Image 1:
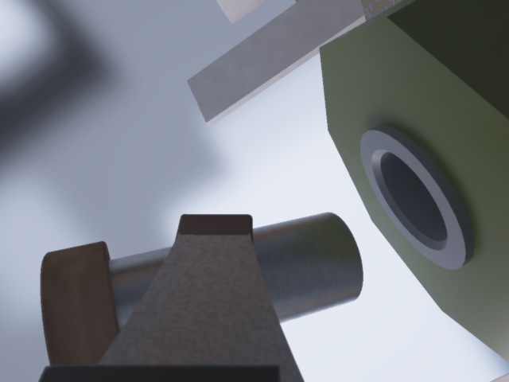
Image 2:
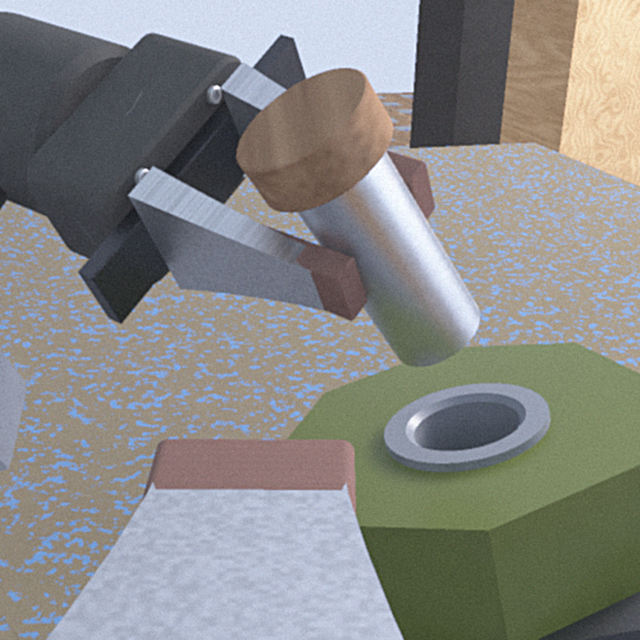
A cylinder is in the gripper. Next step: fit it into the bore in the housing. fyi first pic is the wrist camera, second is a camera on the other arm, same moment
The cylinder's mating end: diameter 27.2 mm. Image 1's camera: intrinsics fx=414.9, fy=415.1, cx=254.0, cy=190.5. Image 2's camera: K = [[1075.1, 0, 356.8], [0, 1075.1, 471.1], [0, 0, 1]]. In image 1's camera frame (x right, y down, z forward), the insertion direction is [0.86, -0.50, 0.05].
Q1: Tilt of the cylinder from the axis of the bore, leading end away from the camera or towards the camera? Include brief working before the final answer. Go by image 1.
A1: If it were straight, the cylinder would be seen about 82° from end-on
It's seen about 63° from end-on
Its tail end leans 82 - 63 = 19° towards the camera, so its leading end points away from the camera
Answer: Away
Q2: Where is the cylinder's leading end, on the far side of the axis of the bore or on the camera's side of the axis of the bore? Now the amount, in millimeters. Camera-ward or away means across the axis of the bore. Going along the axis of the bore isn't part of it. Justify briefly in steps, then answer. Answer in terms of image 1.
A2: Image 1: leading end at (336, 256), bore at (406, 200)
Image 2: leading end at (436, 331), bore at (465, 420)
Let g be the gap along the axis, d the offset away from image 1's camera, and s the offset downward in image 1
s ≈ 3.9 mm
In image 1 it looks 25.6 mm out along the axis: 0.94 g + 0.34 d - 0.01 s = 25.6
In image 2 it looks -3.6 mm across the axis (right is positive): 0.99 d - 0.11 s = -3.6
Solving: g = 28.4 mm, d = -3.2 mm
Answer: Camera's side, 3.2 mm
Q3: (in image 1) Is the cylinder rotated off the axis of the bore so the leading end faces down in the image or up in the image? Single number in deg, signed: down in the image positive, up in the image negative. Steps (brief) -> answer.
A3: Leading end at (336, 256)
50 mm back along its center line: (170, 300)
If it were straight, that would be at (190, 343)
The difference has a component of 45.5 px up in the image
At about 3.68 px/mm, that's 45.5 / 3.68 = 12.4 mm
Its tail end leans asin(12.4 / 50) = 14° that way, so its leading end points down in the image
Answer: 14
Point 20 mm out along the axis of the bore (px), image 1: (351, 232)
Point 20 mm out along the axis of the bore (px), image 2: (454, 360)
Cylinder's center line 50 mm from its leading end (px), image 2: (353, 200)
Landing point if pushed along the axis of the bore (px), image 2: (452, 417)
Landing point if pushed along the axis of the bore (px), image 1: (416, 208)
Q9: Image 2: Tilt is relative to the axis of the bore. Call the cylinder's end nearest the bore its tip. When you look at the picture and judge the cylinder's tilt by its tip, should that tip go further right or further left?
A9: The tip should go further left.
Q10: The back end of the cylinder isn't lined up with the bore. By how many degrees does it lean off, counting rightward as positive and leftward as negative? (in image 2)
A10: -17°
